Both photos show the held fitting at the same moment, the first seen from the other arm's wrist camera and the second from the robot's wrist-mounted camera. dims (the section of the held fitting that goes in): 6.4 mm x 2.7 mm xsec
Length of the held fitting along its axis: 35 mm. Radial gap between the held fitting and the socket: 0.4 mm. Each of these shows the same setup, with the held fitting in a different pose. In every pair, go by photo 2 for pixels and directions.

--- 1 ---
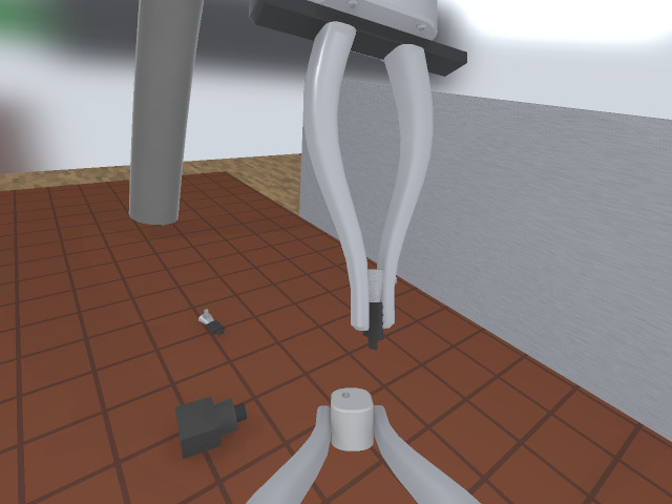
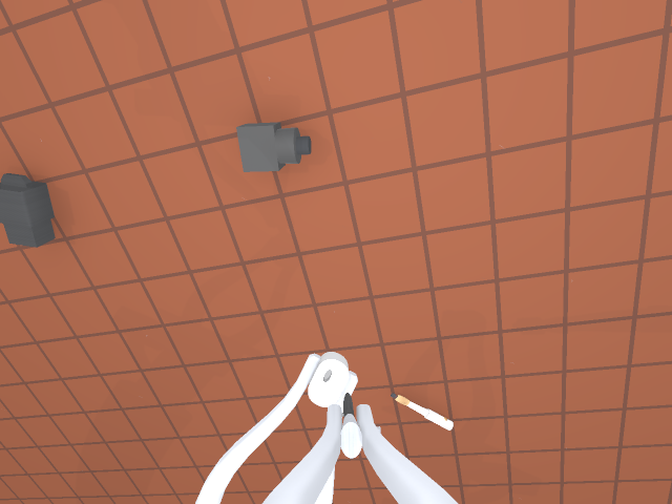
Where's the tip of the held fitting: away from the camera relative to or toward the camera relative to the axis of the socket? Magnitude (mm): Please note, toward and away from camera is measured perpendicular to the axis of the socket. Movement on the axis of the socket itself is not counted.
Away, 7 mm

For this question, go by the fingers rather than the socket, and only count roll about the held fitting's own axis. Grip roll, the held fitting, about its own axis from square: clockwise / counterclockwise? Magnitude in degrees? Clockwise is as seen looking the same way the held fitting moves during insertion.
Counterclockwise, 2°

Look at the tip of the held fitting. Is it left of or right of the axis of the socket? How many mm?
Right, 10 mm

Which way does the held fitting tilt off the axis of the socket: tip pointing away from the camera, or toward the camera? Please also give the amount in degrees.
0°

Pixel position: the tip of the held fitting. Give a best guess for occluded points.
(347, 404)

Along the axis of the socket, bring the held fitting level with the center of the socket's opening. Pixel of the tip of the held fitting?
(346, 388)

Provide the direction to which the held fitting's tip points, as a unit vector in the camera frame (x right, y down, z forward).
[-0.01, 0.01, 1.00]

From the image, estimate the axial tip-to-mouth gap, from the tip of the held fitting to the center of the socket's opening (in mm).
21 mm

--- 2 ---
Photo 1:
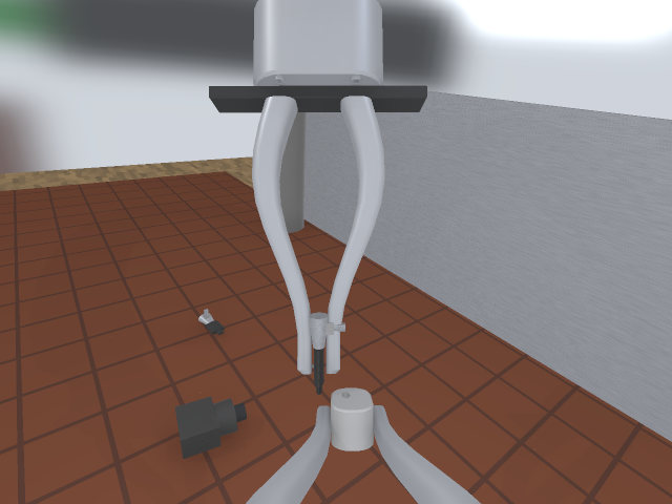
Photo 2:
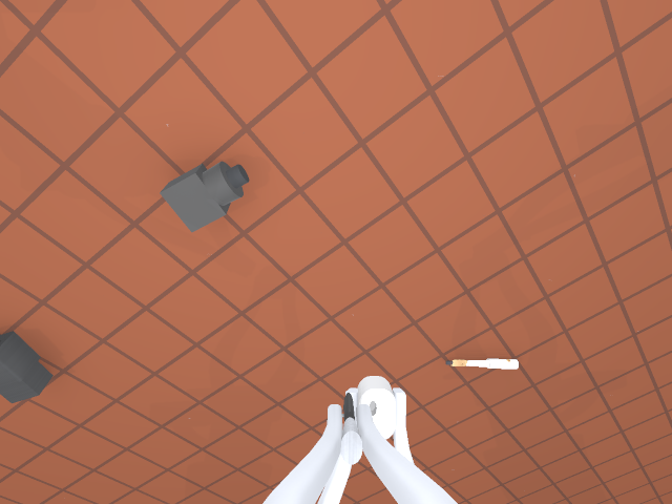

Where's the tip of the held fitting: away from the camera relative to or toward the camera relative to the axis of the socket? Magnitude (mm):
Toward, 5 mm

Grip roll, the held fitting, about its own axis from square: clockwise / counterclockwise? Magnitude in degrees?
0°

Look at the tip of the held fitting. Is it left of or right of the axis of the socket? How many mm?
Left, 11 mm

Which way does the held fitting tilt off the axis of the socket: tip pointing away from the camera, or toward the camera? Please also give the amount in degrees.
Toward, 3°

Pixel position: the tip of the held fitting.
(348, 401)

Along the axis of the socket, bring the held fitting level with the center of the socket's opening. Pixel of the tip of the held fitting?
(348, 401)

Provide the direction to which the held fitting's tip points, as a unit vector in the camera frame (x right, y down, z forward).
[-0.01, -0.11, 0.99]

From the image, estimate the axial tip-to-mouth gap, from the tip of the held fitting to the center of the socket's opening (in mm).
0 mm

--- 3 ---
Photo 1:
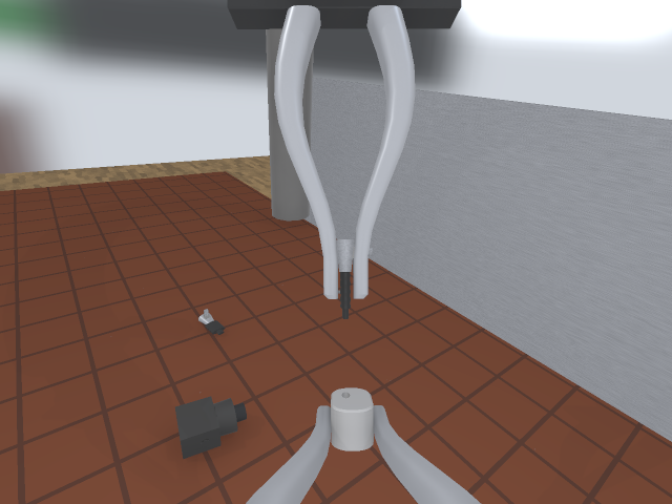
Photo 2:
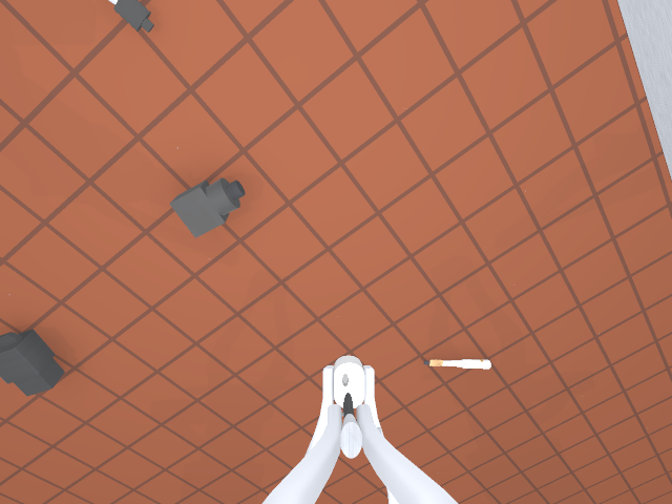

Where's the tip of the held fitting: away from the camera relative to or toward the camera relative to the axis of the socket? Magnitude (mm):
0 mm

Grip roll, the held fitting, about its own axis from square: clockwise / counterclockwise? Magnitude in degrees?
0°

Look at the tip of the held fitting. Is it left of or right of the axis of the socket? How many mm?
0 mm

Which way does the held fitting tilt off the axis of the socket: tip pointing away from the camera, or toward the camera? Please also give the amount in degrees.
0°

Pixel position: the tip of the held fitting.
(347, 404)

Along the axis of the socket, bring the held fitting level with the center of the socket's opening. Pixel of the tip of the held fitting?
(345, 380)

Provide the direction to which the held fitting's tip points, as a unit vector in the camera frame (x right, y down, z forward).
[-0.01, 0.01, 1.00]

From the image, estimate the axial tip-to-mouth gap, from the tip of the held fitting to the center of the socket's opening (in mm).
34 mm
